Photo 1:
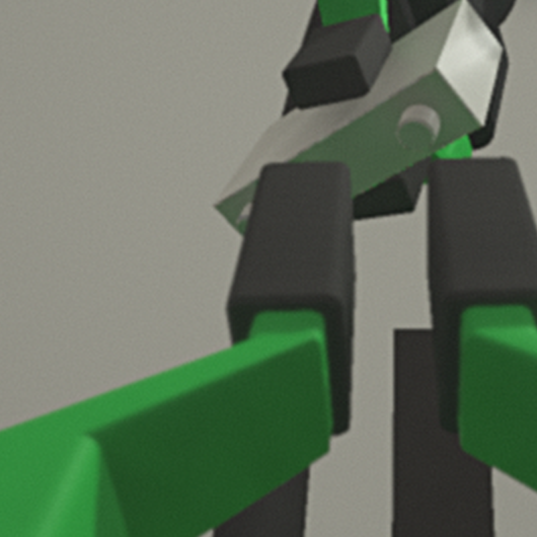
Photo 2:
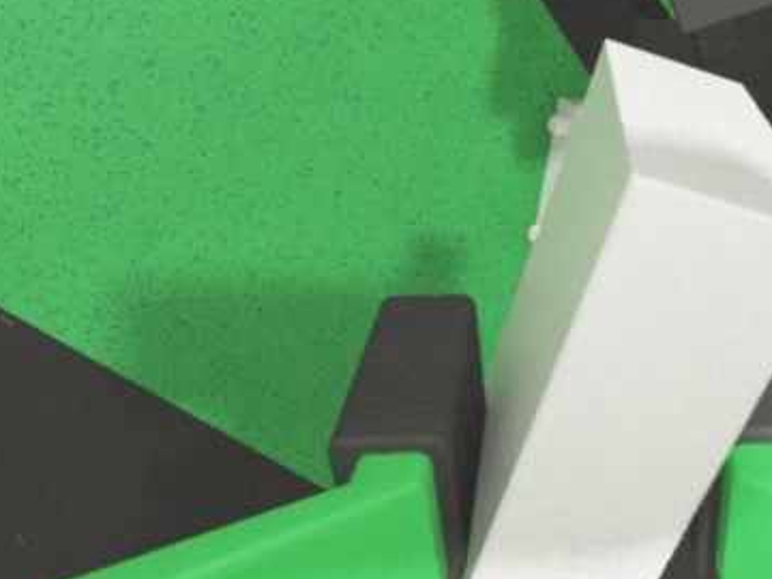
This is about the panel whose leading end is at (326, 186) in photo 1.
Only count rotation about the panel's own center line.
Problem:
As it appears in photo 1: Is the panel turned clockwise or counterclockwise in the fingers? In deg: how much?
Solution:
Counterclockwise, 19.9°
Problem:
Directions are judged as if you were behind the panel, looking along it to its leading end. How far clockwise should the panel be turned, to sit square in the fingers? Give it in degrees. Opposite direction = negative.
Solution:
-19.9
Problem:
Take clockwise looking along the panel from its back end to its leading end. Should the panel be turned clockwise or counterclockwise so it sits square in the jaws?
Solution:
Counterclockwise
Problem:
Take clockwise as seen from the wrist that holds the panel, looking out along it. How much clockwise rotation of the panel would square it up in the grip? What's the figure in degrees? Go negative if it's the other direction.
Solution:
-19.9
